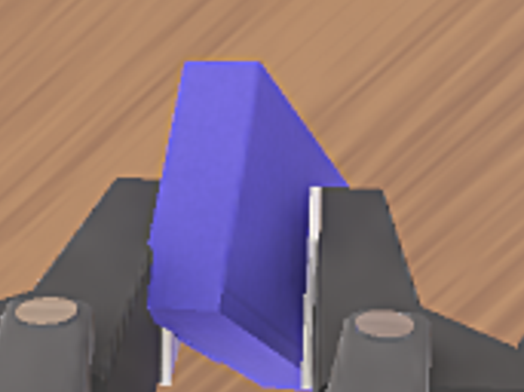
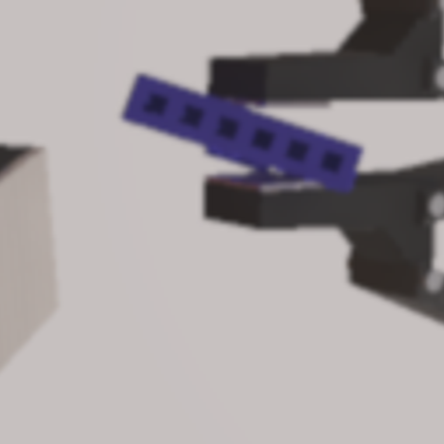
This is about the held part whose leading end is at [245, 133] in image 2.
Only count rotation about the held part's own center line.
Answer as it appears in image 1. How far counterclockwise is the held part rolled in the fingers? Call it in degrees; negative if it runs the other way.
17

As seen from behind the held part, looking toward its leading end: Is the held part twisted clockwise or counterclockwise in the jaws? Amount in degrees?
Counterclockwise, 17°

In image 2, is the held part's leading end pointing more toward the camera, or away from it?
Toward

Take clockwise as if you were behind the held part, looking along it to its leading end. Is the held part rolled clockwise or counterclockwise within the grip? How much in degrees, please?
Counterclockwise, 17°
